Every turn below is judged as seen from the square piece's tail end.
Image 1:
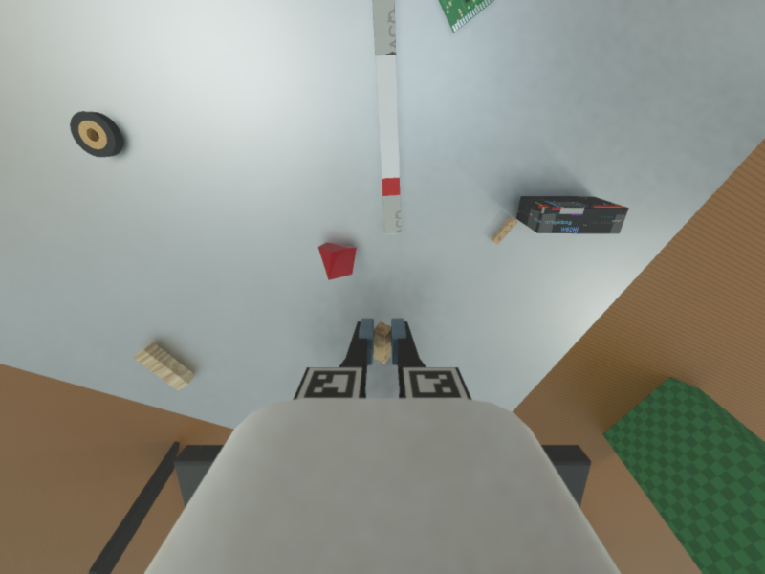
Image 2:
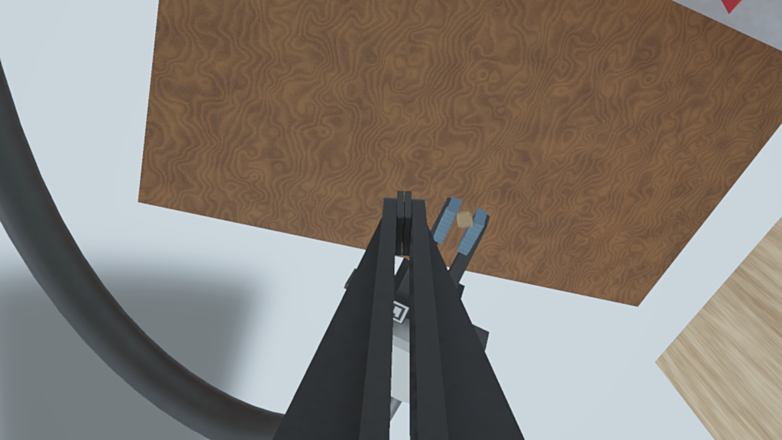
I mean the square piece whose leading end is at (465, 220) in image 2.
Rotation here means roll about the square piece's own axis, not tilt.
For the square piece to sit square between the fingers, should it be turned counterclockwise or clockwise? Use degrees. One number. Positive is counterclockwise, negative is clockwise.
31
